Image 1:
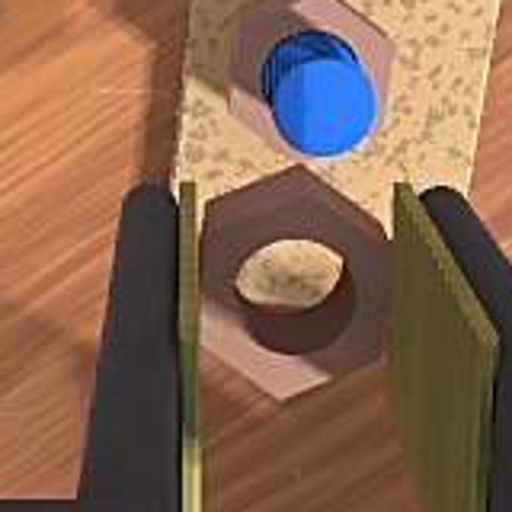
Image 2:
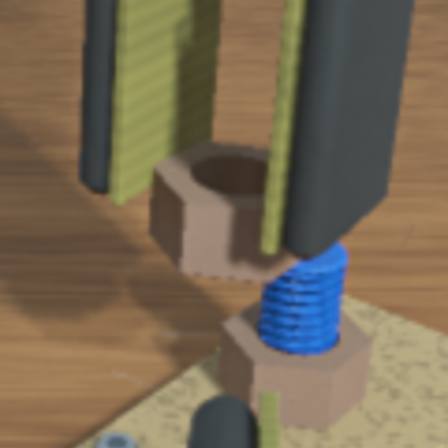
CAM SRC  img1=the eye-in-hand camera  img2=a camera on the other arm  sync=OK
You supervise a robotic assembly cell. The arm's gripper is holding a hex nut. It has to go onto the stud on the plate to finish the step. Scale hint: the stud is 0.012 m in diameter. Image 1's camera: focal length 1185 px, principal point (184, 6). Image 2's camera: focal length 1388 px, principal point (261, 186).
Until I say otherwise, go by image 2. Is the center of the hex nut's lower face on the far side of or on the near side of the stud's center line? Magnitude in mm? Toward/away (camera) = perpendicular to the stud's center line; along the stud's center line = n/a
near side, 12.1 mm
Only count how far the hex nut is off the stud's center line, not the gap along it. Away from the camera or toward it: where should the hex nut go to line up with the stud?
Away from it
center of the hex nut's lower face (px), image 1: (285, 259)
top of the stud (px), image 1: (324, 108)
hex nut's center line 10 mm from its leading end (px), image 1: (294, 297)
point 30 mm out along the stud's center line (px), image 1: (364, 197)
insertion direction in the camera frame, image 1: [0.00, -0.17, 0.99]
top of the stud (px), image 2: (307, 249)
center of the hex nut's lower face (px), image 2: (231, 244)
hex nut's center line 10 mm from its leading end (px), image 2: (237, 176)
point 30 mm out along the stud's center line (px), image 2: (330, 50)
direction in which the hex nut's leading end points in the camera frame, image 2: [-0.09, 0.90, 0.43]
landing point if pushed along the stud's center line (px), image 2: (227, 283)
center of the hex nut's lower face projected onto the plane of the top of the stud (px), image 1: (281, 238)
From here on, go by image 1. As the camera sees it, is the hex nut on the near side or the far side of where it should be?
the far side
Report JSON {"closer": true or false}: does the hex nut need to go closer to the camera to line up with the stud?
{"closer": true}
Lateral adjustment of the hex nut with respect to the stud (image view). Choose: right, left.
Right
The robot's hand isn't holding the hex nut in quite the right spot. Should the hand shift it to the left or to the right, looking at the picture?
It should shift it to the right.
